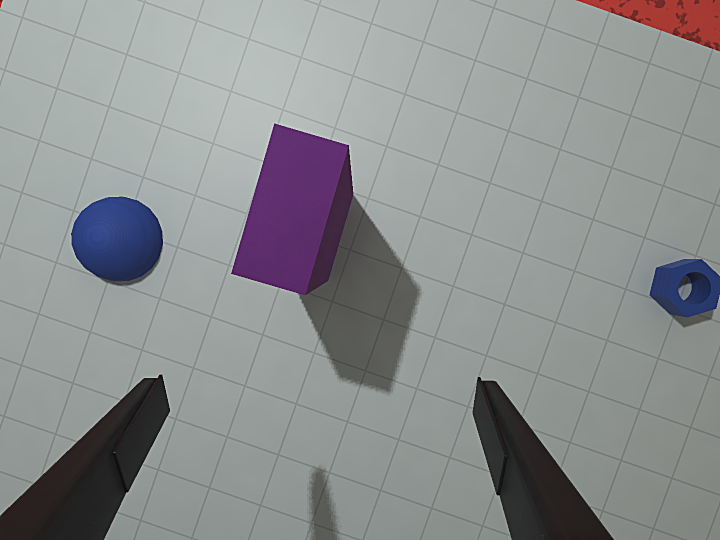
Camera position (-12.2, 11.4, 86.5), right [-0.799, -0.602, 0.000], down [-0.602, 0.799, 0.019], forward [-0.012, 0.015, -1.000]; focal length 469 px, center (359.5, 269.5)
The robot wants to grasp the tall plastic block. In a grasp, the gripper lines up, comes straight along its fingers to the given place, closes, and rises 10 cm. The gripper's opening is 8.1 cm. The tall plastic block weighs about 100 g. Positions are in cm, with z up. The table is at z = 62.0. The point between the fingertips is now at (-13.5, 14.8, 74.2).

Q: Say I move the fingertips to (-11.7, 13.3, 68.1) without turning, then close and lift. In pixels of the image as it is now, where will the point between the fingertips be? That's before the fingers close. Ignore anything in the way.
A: (321, 292)

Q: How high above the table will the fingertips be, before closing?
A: 6.1 cm

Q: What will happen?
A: It slips out as the fingers close.

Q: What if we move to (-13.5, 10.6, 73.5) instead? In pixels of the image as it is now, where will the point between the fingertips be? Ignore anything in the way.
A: (416, 266)

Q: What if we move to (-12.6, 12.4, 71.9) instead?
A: (351, 293)

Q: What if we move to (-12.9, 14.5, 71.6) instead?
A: (320, 352)

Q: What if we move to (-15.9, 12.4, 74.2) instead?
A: (451, 374)

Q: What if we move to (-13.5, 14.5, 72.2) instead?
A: (332, 366)

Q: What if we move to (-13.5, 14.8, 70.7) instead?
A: (329, 364)

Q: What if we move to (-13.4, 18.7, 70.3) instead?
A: (262, 449)

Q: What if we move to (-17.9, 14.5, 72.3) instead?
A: (449, 456)
